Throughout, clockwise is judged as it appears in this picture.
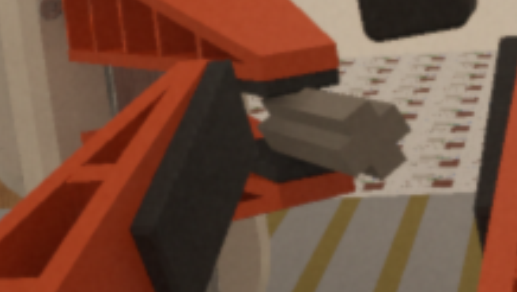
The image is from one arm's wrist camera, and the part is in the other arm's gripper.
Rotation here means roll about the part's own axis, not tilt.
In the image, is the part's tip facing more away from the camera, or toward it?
Toward
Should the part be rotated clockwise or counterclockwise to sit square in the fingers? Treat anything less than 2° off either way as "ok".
Clockwise
